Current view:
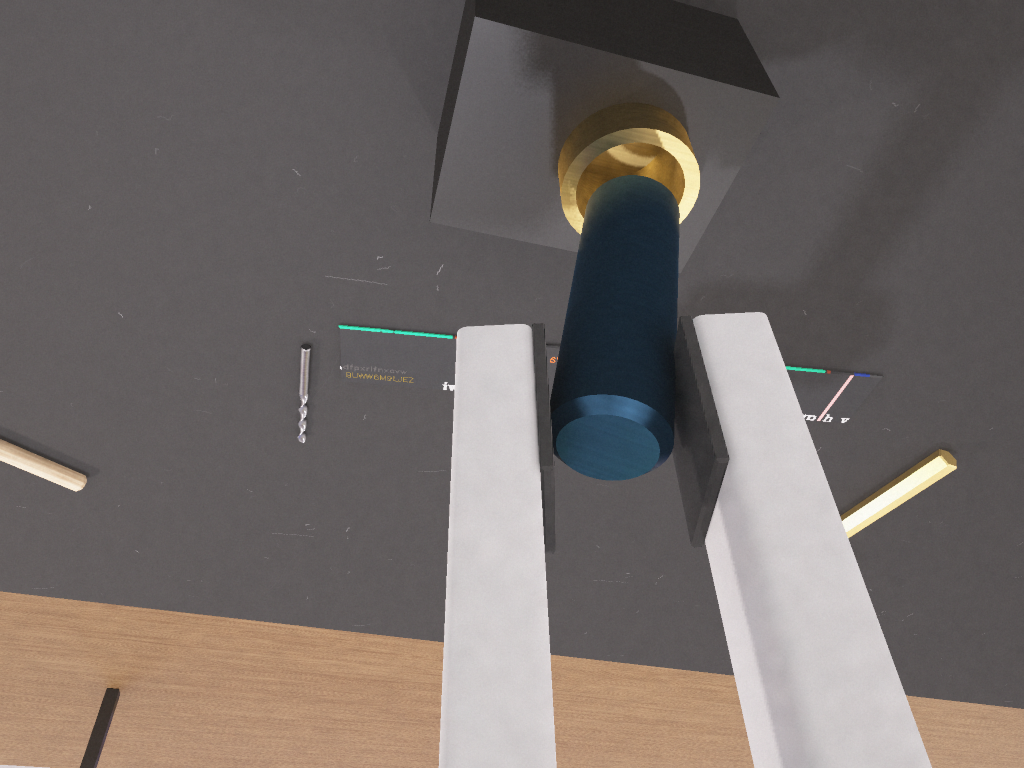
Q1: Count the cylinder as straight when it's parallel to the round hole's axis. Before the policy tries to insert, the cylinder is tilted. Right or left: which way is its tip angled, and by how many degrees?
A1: Right, 9.8 degrees
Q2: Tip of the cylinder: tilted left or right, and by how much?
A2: Right by 9.8°
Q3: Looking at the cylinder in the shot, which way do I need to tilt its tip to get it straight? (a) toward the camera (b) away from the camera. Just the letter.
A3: a
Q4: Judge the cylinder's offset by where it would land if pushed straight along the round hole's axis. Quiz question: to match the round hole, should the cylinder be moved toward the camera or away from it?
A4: Toward it
